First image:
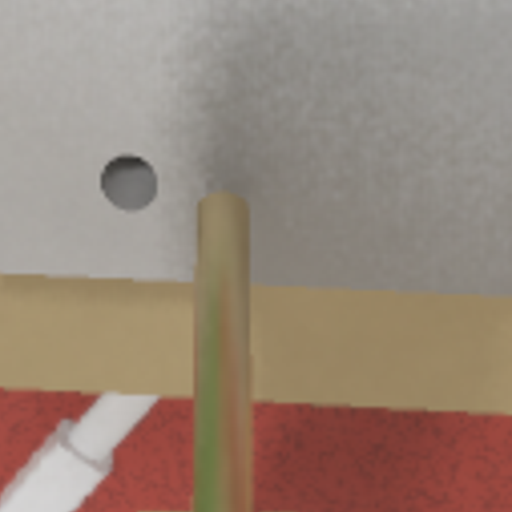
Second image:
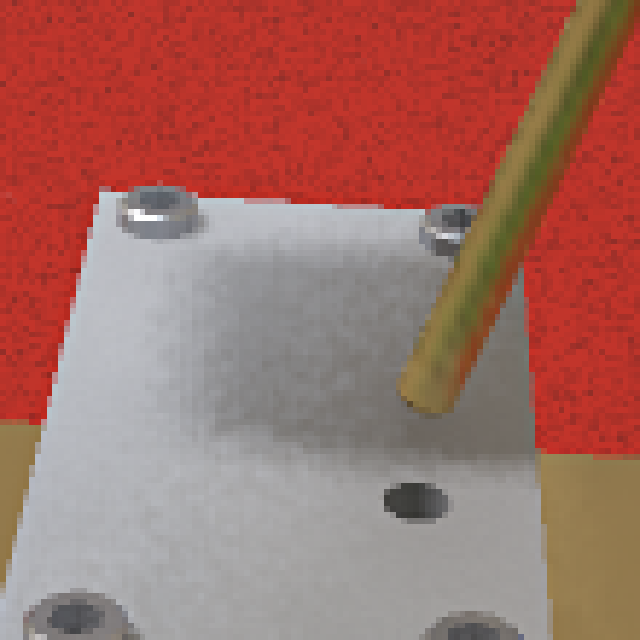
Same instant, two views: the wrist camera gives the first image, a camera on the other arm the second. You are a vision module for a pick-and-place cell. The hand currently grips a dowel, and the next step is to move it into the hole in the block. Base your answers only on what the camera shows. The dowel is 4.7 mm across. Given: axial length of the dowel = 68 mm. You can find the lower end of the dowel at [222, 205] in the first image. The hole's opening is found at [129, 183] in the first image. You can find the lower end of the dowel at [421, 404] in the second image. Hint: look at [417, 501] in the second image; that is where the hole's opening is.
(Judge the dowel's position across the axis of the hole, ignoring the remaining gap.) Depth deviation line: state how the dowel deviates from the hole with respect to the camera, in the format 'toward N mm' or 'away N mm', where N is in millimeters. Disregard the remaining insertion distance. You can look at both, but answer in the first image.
toward 2 mm
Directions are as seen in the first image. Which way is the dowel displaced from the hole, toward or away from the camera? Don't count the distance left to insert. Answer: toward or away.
toward
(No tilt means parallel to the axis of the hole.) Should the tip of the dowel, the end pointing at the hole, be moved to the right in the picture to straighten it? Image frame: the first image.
Yes
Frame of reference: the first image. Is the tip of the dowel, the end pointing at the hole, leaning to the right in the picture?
No
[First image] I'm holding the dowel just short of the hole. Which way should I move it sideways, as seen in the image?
Left.
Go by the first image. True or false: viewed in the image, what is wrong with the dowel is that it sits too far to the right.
True
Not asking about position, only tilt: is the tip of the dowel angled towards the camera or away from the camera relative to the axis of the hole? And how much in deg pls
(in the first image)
towards, 18 degrees
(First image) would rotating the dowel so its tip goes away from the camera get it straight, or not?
yes
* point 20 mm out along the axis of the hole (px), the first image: [99, 304]
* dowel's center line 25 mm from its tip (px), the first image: [222, 448]
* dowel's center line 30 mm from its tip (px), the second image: [585, 57]
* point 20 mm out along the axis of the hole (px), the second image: [439, 256]
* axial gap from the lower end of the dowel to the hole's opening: 3 mm
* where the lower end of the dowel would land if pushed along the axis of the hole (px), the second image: [417, 441]
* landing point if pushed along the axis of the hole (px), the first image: [225, 187]
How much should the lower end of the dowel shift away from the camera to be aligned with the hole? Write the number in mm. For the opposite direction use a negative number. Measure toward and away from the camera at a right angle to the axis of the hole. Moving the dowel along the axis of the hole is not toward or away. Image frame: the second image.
-8
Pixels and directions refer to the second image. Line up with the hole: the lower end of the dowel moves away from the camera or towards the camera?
towards
